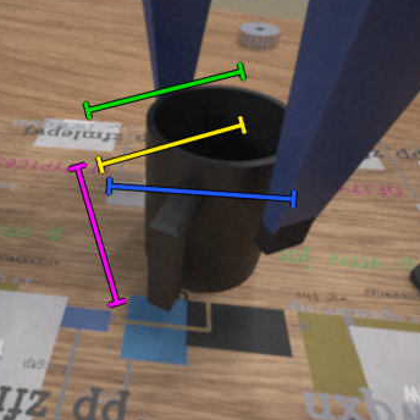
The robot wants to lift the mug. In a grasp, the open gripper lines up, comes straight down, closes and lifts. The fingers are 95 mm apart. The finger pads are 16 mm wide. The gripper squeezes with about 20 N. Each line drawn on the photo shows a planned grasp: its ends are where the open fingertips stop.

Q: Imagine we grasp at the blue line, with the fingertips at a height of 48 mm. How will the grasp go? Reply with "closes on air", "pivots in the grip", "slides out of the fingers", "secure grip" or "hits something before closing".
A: secure grip
